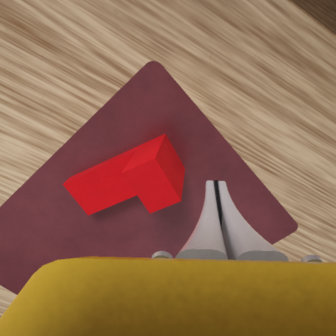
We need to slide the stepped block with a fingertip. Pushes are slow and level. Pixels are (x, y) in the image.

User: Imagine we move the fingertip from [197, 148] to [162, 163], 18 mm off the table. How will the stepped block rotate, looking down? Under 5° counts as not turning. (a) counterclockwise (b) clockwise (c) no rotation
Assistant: c
